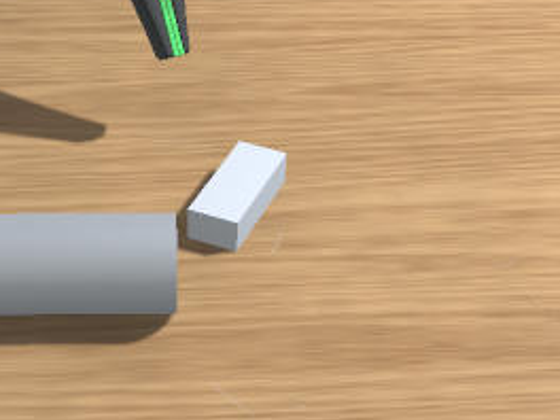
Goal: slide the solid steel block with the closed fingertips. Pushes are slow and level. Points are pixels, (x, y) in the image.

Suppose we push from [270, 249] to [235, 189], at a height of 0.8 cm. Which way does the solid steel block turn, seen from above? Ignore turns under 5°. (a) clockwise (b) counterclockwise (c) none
a
